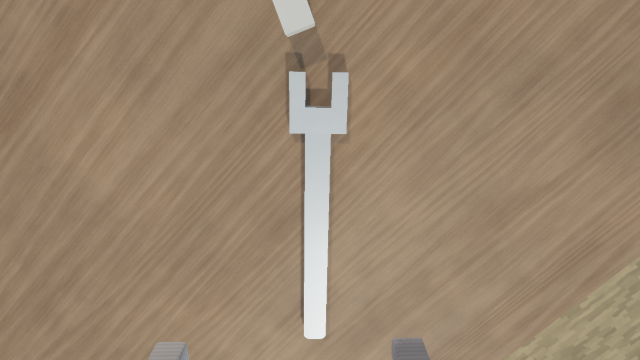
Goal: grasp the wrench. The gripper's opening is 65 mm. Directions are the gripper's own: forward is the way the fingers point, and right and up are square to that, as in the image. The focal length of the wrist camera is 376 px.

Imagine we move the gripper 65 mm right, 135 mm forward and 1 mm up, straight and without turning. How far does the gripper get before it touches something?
About 113 mm
